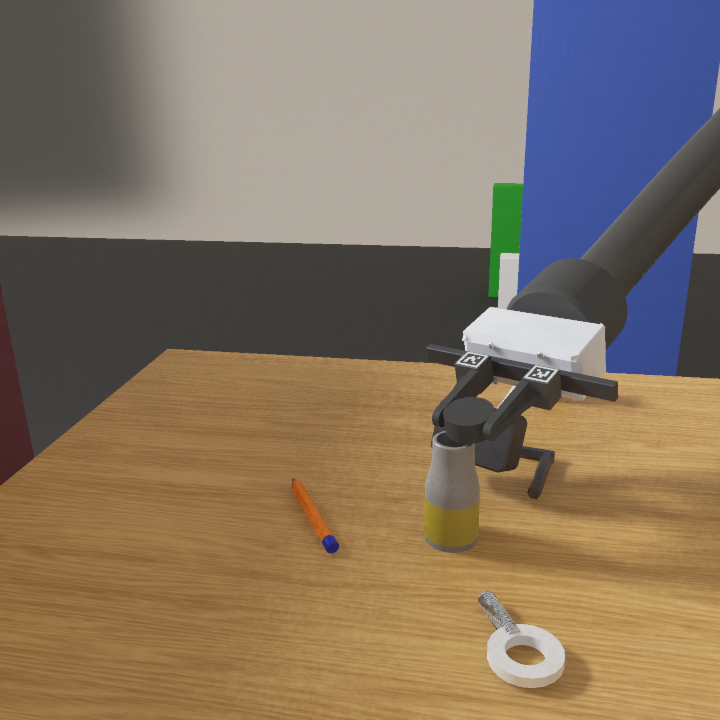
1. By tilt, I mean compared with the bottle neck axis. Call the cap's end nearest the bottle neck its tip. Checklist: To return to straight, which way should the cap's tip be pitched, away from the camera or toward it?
The tip should be pitched 9.4° toward the camera.
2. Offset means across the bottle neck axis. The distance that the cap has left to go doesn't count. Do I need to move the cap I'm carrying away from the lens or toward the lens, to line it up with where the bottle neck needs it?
I need to move it toward the lens.
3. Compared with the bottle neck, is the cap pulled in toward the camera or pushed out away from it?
Pushed out
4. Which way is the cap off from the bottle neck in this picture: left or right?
right
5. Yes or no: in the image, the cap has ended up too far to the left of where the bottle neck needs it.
No
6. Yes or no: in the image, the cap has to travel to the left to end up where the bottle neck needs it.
Yes
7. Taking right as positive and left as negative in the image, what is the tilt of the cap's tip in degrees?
7.7°
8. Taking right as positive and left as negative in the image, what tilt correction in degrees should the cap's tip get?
-7.7°
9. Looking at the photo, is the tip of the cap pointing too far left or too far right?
It's pointing too far right.
